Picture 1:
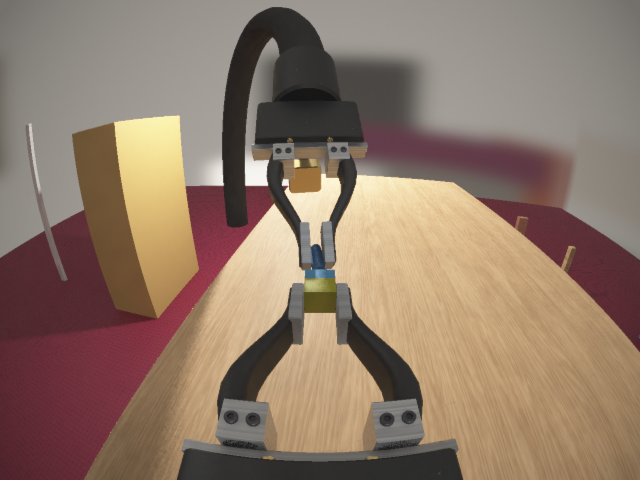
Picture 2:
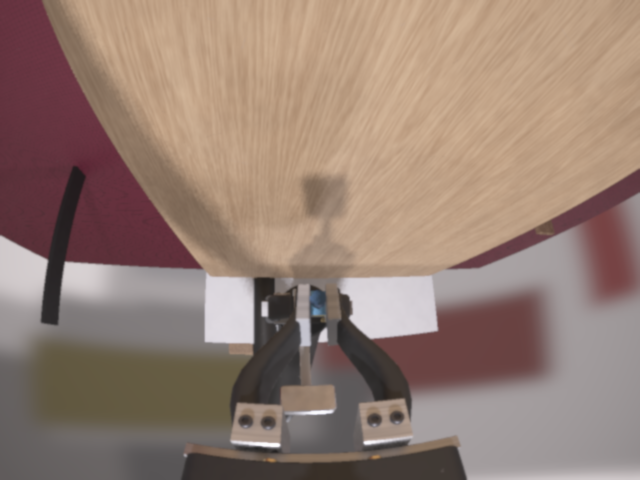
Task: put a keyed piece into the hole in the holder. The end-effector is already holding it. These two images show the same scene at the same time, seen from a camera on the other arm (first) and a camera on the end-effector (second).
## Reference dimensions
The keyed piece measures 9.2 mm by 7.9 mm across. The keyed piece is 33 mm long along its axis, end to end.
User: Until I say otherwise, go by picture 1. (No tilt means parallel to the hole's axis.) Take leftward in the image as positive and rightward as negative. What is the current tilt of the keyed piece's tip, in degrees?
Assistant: -6°
